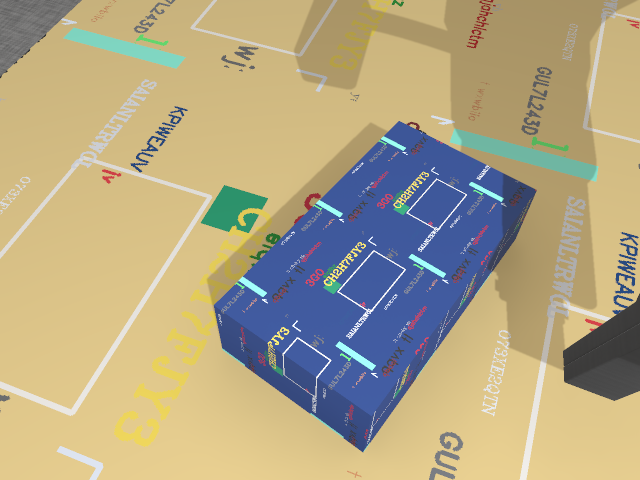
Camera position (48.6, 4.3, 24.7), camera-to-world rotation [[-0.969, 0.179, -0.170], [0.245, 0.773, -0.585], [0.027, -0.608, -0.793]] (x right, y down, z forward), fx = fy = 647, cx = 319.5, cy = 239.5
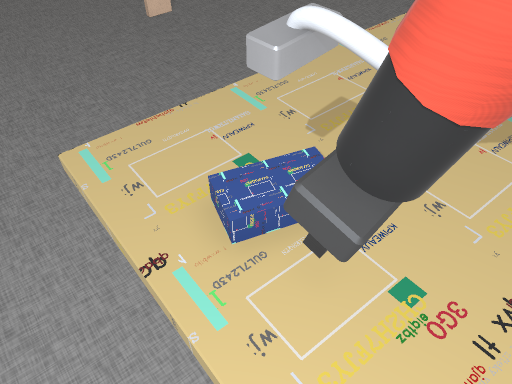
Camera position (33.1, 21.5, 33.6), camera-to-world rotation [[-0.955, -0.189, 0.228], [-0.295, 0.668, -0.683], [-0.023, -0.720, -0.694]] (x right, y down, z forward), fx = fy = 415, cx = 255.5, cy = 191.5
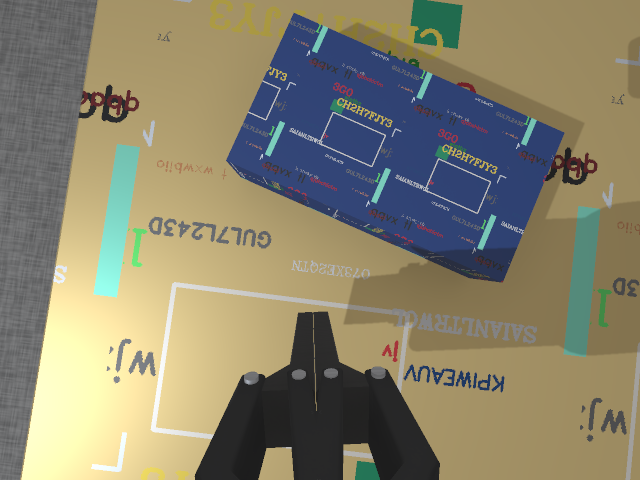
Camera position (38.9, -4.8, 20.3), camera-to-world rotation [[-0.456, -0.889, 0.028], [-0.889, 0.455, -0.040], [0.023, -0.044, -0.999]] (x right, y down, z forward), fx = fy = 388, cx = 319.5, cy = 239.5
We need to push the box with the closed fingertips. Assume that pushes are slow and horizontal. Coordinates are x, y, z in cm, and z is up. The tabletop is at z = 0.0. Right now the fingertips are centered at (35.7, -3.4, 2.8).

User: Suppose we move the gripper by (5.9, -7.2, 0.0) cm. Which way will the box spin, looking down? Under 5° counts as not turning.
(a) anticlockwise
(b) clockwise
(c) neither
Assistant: c
